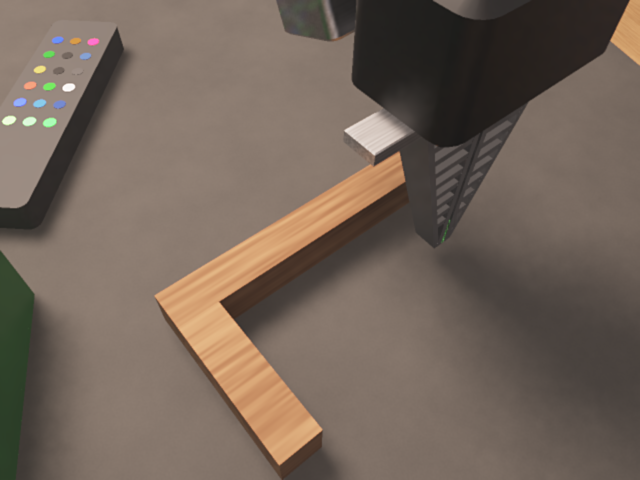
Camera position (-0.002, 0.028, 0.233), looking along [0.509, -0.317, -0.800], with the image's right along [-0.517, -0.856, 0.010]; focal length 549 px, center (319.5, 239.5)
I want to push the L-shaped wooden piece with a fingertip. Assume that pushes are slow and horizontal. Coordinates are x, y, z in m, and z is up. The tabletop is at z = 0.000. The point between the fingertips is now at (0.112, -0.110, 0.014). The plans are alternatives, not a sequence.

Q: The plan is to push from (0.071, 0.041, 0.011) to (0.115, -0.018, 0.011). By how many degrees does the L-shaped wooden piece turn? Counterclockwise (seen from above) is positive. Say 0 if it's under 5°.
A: 0

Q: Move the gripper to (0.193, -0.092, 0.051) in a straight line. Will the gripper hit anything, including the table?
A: No

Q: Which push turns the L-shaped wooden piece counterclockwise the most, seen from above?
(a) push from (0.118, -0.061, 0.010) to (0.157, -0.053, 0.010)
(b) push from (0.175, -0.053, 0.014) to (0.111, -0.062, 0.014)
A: (a)
